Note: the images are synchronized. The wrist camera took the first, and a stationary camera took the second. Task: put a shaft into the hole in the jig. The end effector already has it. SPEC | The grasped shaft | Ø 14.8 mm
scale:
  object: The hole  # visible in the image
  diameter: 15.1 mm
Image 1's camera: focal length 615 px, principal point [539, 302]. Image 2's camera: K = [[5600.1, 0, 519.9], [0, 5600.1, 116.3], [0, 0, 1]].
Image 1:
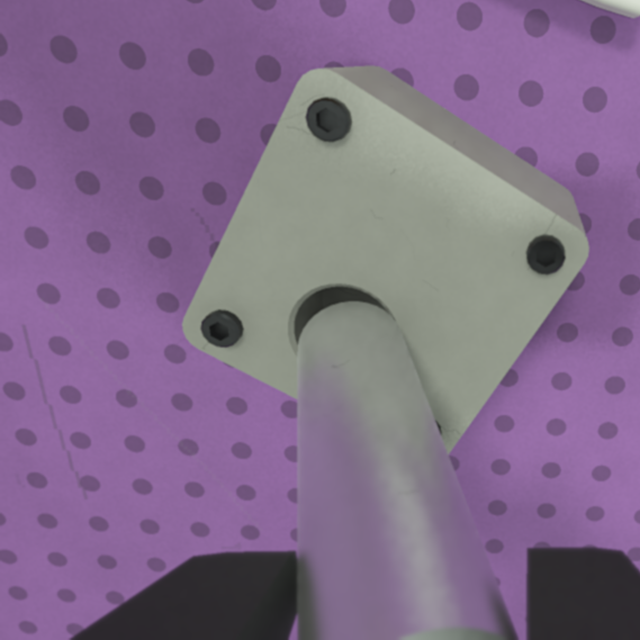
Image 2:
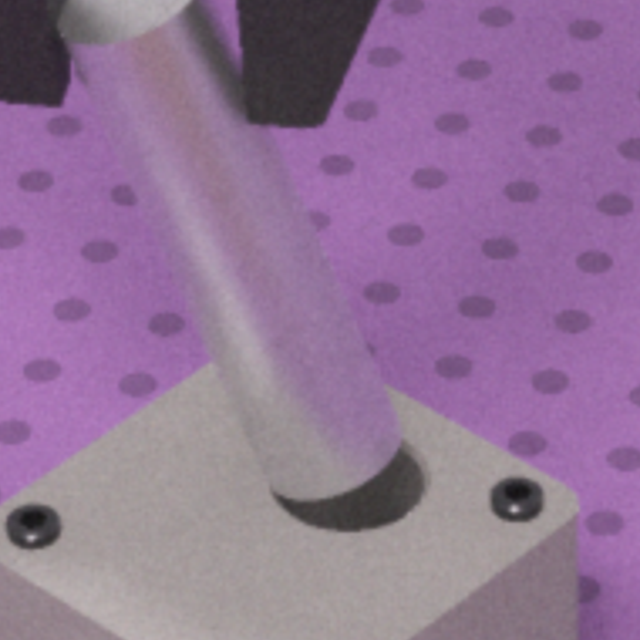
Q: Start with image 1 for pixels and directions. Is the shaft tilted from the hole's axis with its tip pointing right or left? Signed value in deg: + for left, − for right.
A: 19

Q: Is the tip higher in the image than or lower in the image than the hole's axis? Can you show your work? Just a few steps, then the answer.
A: Tip at [352, 349], hole at [343, 335]
Gap along the axis ≈ 2.5 mm
Pushed straight in, it lands at [356, 341]
Its miss has a component of 6.2 px down in the image
Scale that way ≈ 6.14 px/mm
Offset = 6.2 / 6.14 = 1.0 mm
Final answer: lower

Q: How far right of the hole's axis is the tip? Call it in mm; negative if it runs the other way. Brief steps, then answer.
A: Tip at [352, 349], hole at [343, 335]
Gap along the axis ≈ 2.5 mm
Pushed straight in, it lands at [356, 341]
Its miss has a component of 12.0 px right
Scale that way ≈ 6.75 px/mm
Offset = 12.0 / 6.75 = 1.8 mm
Final answer: 1.8
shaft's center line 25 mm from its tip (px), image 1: [369, 441]
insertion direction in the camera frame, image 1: [-0.02, -0.37, 0.93]
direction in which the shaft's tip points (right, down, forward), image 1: [-0.34, -0.34, 0.87]
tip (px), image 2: [333, 451]
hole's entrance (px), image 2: [349, 479]
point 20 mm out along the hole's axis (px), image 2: [346, 324]
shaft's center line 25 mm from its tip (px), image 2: [247, 261]
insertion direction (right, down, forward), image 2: [0.00, 0.81, 0.59]
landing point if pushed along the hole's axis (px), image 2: [334, 471]

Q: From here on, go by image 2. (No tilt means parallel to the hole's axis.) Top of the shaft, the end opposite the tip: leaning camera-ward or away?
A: Away

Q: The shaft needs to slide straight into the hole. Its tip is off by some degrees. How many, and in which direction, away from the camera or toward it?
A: 3 degrees, toward the camera.
